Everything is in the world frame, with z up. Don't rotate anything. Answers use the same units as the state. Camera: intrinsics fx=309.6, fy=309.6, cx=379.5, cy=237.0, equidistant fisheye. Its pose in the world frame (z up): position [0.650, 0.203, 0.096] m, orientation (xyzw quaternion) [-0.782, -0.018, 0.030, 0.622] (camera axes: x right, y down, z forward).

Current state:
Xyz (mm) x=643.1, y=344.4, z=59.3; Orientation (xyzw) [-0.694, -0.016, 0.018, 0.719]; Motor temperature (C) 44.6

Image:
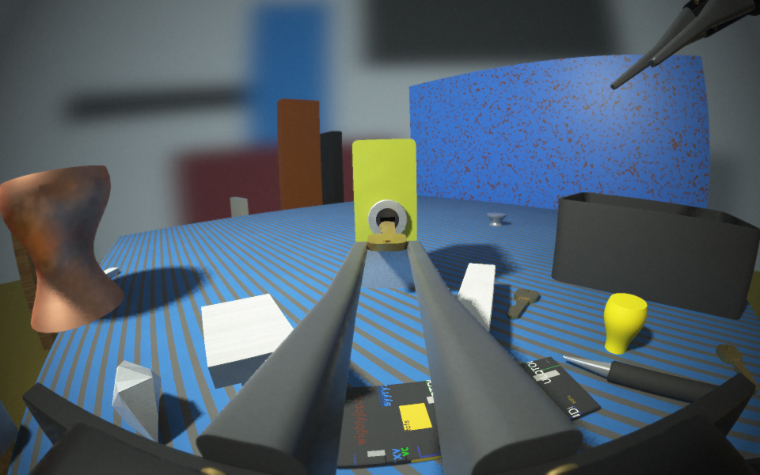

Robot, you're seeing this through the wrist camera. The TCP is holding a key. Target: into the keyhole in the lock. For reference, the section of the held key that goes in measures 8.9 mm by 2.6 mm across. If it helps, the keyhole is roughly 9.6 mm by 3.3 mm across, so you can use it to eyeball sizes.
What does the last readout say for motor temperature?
44.6 C

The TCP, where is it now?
x=643.1, y=344.4, z=59.3

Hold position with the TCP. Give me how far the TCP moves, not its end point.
x=0.0, y=0.0, z=0.0
